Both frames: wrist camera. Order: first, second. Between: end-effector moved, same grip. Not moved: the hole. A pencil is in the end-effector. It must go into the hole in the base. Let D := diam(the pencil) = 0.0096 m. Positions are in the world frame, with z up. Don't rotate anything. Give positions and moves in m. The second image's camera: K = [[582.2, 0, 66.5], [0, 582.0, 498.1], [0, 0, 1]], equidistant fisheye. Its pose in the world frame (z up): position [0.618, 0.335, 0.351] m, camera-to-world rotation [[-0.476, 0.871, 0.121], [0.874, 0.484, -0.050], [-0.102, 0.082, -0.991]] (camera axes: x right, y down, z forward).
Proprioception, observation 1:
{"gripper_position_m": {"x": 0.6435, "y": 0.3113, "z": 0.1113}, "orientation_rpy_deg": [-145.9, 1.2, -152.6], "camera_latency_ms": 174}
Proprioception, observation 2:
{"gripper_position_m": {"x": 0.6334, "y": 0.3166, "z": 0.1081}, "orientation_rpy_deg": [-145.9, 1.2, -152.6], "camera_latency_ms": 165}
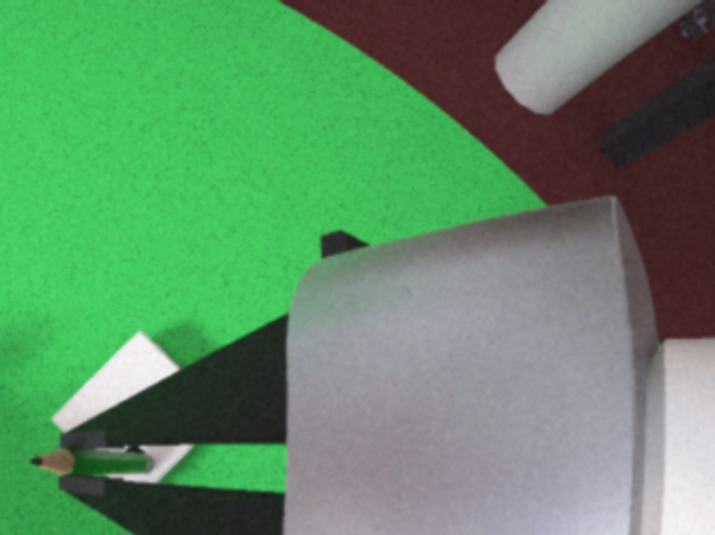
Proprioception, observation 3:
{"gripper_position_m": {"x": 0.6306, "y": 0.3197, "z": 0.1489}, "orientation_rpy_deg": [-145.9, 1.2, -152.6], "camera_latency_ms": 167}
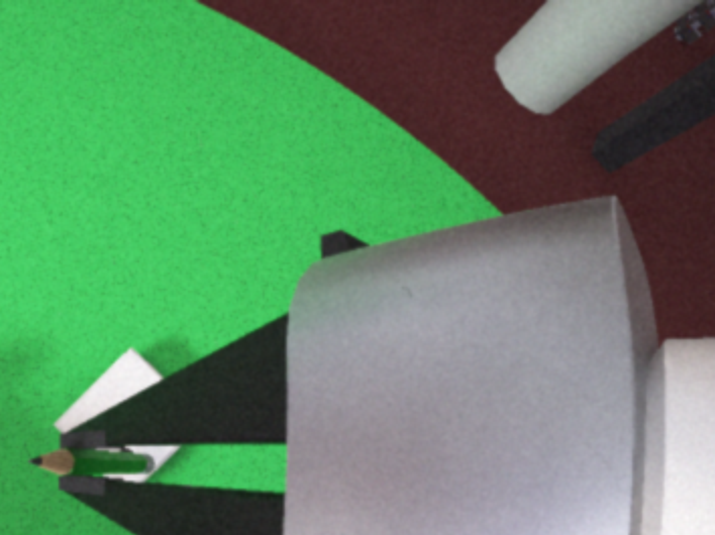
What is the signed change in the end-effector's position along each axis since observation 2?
{"x": -0.0028, "y": 0.0031, "z": 0.0408}
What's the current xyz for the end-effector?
{"x": 0.6306, "y": 0.3197, "z": 0.1489}
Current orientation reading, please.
[-145.9, 1.2, -152.6]
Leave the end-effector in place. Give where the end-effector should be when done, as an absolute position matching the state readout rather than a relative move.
{"x": 0.6306, "y": 0.3197, "z": 0.1489}
